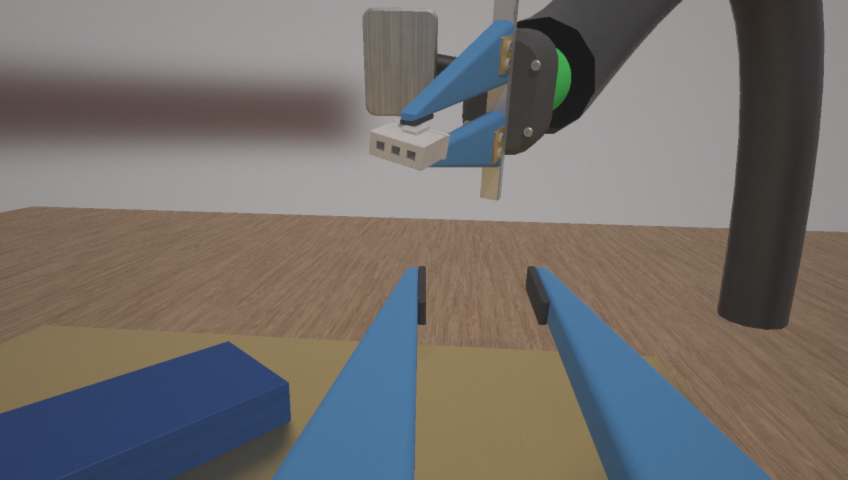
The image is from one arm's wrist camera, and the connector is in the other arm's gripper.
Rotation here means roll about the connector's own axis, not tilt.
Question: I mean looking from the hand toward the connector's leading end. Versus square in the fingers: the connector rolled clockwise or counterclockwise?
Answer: Counterclockwise
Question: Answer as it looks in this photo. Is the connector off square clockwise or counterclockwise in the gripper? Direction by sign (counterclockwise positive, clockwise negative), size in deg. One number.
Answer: -8
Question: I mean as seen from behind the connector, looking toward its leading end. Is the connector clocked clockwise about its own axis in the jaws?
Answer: No
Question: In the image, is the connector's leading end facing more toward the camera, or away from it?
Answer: Toward
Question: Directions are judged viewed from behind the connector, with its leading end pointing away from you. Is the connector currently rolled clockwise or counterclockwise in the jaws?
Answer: Counterclockwise
